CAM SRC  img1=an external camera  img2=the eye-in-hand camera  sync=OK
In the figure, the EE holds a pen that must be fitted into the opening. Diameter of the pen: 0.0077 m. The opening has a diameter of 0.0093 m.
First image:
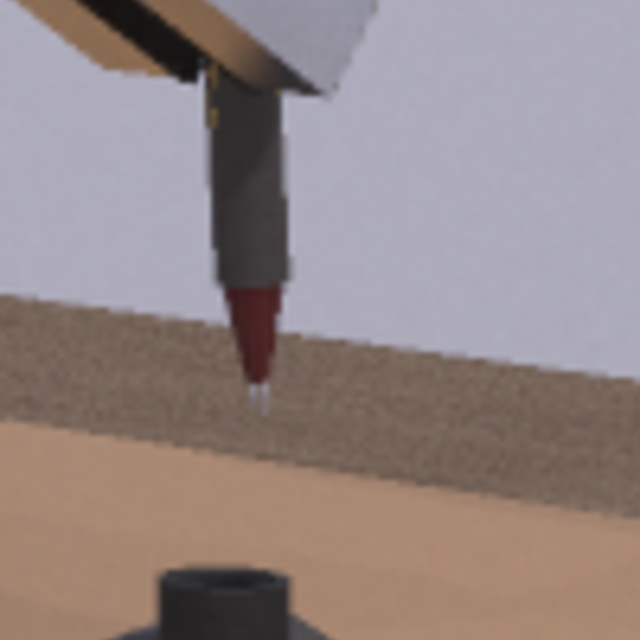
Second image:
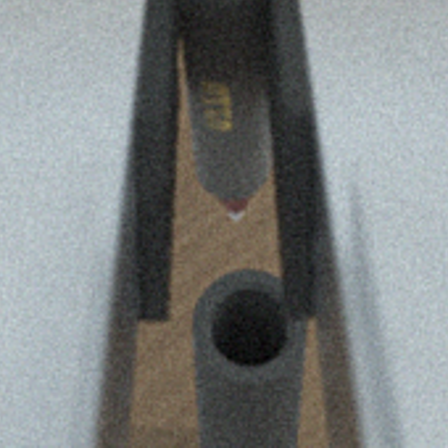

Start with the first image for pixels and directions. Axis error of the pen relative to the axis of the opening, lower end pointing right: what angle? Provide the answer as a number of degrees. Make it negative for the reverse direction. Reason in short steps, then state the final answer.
Lower end at (259, 414)
30 mm back along its center line: (244, 120)
If it were straight, that would be at (261, 119)
The difference has a component of 17.8 px left
At about 9.9 px/mm, that's 17.8 / 9.9 = 1.8 mm
Its back end leans asin(1.8 / 30) = 3° that way, so its lower end points right
Answer: 3
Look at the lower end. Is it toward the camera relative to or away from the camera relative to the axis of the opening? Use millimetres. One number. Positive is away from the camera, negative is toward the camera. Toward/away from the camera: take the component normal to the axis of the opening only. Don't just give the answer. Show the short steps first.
The first image: lower end at (259, 414), opening at (223, 578)
The second image: lower end at (236, 216), opening at (249, 324)
Let g be the gap along the axis, d the offset away from the first image's camera, and s the offset to the right in the first image
s ≈ 3.5 mm
In the first image it looks 16.4 mm out along the axis: 0.98 g + 0.18 d = 16.4
In the second image it looks -1.6 mm across the axis (right is positive): -0.78 d + 0.63 s = -1.6
Solving: g = 15.8 mm, d = 4.9 mm
Answer: 4.9
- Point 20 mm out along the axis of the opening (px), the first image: (225, 379)
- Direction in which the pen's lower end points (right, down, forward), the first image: [0.05, 1.00, 0.02]
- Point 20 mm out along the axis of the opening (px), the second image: (250, 250)
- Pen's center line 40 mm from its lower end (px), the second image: (223, 38)
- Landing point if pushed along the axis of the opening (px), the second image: (236, 276)
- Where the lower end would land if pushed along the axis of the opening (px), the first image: (258, 570)
